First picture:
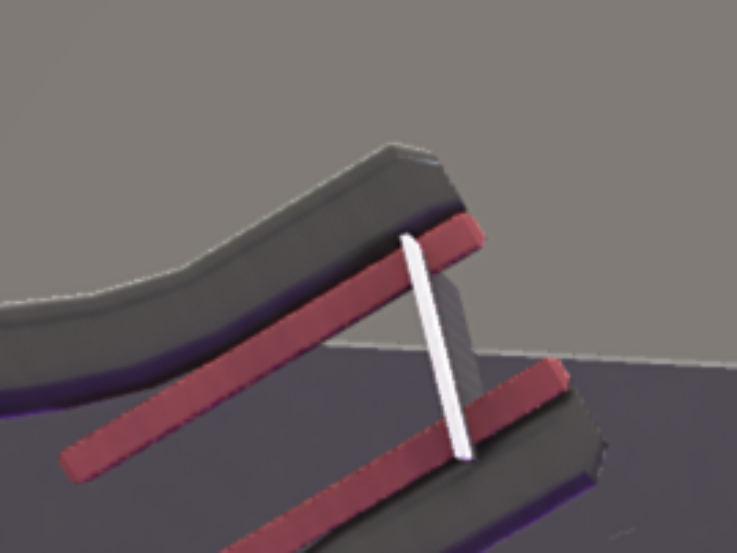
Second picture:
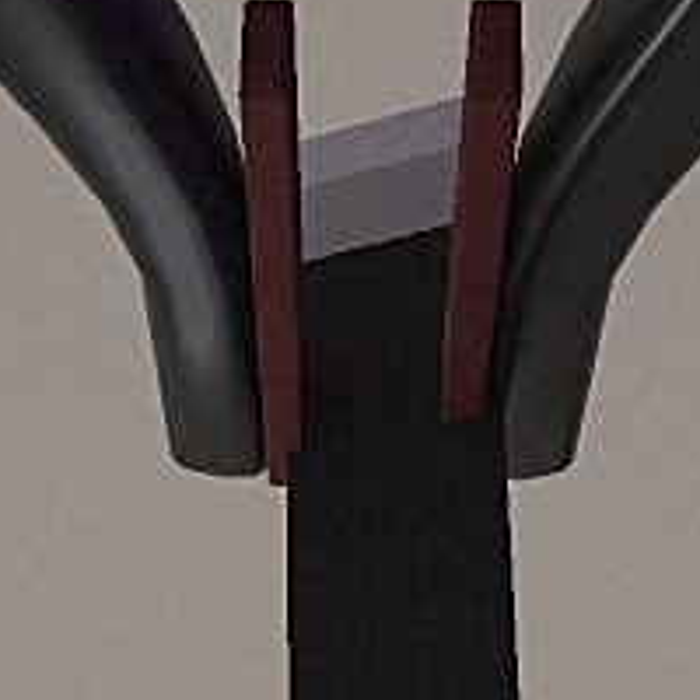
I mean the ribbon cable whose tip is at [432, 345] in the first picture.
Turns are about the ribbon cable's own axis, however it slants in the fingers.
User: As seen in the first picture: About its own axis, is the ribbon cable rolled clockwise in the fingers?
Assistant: yes
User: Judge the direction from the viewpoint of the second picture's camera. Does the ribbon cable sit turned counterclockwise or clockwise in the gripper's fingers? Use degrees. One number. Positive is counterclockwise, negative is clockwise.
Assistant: +16.8
